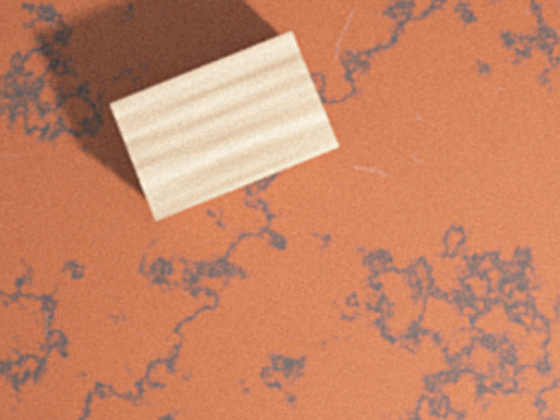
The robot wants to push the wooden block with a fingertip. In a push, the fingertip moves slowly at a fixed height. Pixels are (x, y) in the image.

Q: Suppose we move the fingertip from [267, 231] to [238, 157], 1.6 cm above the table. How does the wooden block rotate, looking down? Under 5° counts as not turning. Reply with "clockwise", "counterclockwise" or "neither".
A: neither
